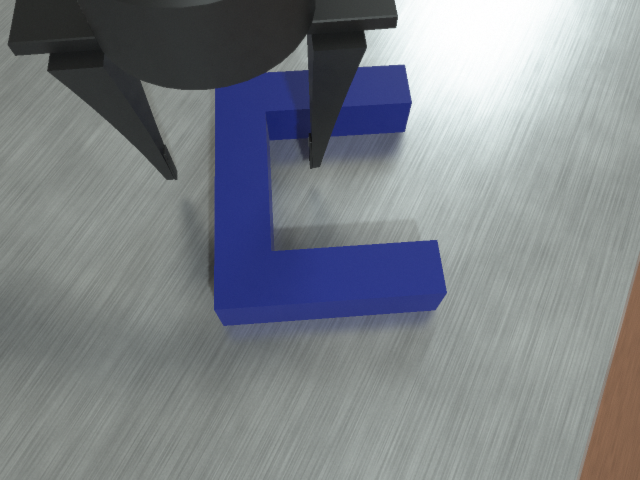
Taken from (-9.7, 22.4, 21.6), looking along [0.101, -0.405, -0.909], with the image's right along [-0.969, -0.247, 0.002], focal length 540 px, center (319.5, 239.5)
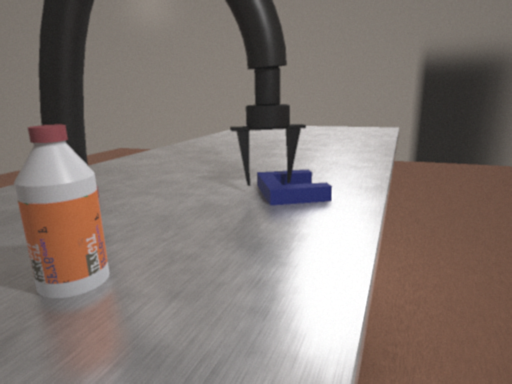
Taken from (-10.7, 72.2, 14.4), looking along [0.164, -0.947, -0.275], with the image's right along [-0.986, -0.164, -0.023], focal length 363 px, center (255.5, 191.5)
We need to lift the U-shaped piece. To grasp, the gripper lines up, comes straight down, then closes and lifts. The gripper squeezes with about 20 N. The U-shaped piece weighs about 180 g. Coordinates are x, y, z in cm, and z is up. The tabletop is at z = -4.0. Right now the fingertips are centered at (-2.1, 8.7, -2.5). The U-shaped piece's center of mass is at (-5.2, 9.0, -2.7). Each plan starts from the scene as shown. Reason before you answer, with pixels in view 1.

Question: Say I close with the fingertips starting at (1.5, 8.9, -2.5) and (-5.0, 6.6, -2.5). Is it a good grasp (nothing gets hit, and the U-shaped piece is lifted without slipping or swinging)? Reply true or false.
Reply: Open fingertips: (177, 159) and (307, 148)
Their height above the table: 1.5 cm
Way in: clear.
The fingers overlap it by 1.2 cm from their tips.
Width at the pads: 2.5 cm
Once gripped, the pads press on it head-on.
Weight: about 180 g
Center of mass: (299, 188), 3.6 cm horizontally from the middle of where it's gripped
The pads can hold that.
Answer: true

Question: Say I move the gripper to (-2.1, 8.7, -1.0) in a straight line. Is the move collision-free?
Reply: Path of the gripper's tip: (243, 170) to (240, 153)
Height above the table: 1.5 cm to 3.0 cm
Nothing is in the way.
Answer: Yes.

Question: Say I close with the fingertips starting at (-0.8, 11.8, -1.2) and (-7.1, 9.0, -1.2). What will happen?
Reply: Open fingertips: (194, 201) and (335, 182)
Their height above the table: 2.8 cm
Way in: clear.
Between the pads: nothing. They close 0.2 cm short of it.
Answer: The fingers miss it, and close on air.

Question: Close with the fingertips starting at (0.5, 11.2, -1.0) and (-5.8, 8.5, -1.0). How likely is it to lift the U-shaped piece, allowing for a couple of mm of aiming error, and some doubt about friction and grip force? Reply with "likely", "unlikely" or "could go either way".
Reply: Open fingertips: (172, 184) and (313, 165)
Their height above the table: 3.0 cm
Way in: clear.
Between the pads: nothing. They close 0.4 cm short of it.
Answer: unlikely

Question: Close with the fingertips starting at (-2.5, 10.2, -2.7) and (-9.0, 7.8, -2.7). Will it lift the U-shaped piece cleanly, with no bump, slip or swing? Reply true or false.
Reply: Open fingertips: (241, 197) and (374, 185)
Their height above the table: 1.3 cm
Way in: a finger hits the U-shaped piece at (236, 188).
Answer: false

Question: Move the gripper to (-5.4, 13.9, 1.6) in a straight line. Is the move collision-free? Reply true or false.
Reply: Path of the gripper's tip: (243, 170) to (269, 238)
Height above the table: 1.5 cm to 5.6 cm
Nothing is in the way.
Answer: true

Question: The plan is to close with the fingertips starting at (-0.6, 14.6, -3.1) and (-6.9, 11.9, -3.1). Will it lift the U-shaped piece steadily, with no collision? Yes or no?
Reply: Open fingertips: (178, 269) and (316, 249)
Their height above the table: 0.9 cm
Way in: clear.
The fingers overlap it by 1.8 cm from their tips.
Width at the pads: 2.6 cm
Once gripped, the pads press on it about 5° from head-on.
Weight: about 180 g
Center of mass: (299, 188), 4.6 cm horizontally from the middle of where it's gripped
The pads can hold that.
Answer: Yes

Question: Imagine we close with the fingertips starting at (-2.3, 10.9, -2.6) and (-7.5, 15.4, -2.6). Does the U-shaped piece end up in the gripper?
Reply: Open fingertips: (233, 208) and (309, 315)
Their height above the table: 1.4 cm
Way in: a finger hits the U-shaped piece at (223, 197).
Answer: No.
